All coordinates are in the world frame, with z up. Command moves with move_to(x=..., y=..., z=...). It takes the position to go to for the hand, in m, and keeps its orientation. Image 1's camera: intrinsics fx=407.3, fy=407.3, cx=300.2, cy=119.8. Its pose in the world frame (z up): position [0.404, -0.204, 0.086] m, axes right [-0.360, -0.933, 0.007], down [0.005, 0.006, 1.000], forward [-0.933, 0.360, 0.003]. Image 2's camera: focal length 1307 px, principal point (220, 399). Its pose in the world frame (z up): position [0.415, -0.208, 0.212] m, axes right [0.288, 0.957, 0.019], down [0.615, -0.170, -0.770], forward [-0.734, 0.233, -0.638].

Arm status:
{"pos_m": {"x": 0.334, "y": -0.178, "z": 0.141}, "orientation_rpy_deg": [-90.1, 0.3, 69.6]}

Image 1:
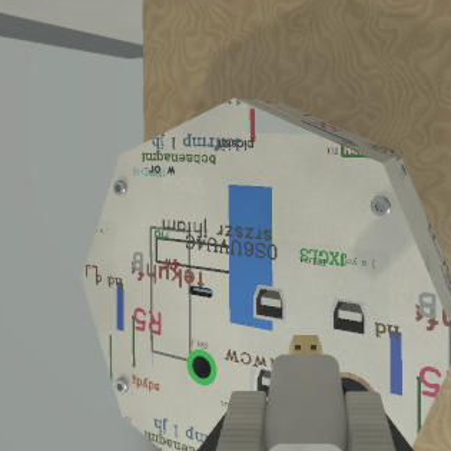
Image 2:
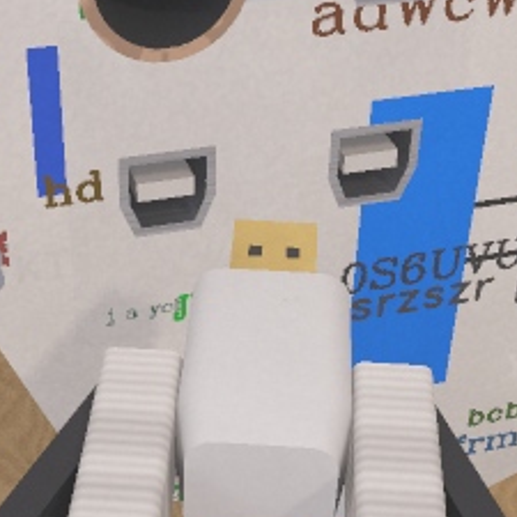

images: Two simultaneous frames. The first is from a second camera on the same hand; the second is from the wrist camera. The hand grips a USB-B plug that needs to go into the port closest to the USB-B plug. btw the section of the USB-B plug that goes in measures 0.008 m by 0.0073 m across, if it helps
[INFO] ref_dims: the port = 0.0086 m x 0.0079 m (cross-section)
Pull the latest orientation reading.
[-90.1, 0.3, 69.6]
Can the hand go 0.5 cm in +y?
move_to(x=0.334, y=-0.173, z=0.141)
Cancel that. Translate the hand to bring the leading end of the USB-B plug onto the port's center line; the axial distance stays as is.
move_to(x=0.334, y=-0.185, z=0.139)
